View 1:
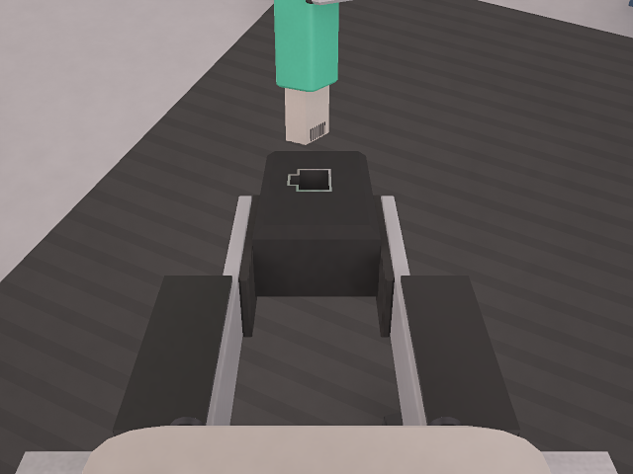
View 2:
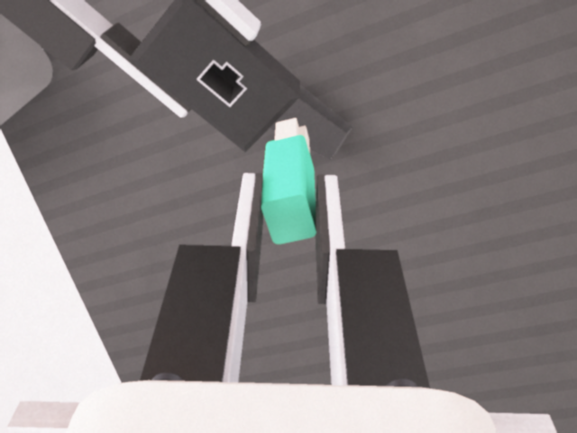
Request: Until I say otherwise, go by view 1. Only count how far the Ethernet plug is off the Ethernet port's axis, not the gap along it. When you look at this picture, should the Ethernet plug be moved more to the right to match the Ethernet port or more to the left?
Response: right
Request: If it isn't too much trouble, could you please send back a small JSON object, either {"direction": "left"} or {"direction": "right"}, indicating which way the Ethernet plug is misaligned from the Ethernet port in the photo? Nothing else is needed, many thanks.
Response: {"direction": "left"}
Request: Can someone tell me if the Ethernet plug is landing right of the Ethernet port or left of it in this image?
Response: It's landing left of it.
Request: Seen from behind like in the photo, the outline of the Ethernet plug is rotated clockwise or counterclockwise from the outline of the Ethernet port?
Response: clockwise
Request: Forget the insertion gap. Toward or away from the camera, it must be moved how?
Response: Toward the camera
